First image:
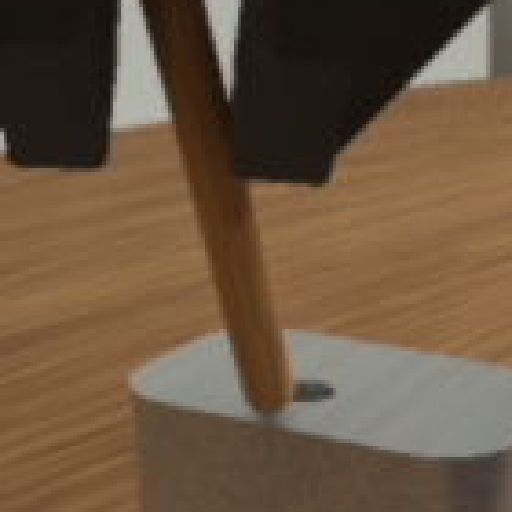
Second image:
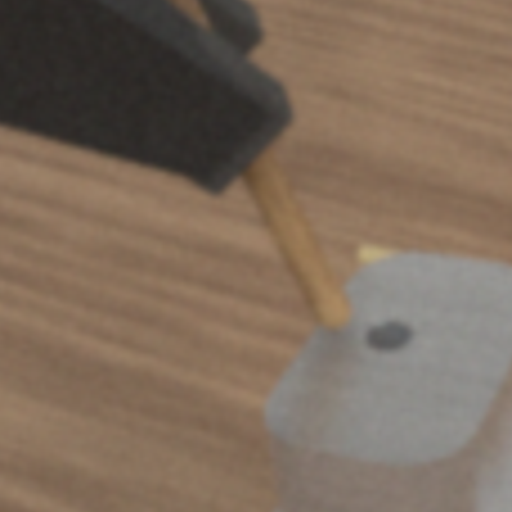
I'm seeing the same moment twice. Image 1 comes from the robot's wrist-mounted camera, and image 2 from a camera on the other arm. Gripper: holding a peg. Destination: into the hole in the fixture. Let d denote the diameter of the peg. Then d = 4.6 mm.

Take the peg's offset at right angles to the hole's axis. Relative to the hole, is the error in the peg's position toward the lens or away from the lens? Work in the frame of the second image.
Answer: Away from the lens
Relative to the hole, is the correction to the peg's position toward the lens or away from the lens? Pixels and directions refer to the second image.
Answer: Toward the lens
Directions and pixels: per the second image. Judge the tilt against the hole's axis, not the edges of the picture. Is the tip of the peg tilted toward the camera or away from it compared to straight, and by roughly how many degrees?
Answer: Toward the camera, 8°
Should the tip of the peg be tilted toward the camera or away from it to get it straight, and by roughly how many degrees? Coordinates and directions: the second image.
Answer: Away from the camera, 8°
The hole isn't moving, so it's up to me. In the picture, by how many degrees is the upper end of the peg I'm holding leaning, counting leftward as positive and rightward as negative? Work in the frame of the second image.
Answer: 19°
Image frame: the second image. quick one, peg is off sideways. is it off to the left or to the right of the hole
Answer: to the left
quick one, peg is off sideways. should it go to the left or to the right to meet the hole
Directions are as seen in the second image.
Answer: to the right
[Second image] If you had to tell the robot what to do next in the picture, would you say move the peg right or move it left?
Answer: I'd say move it right.
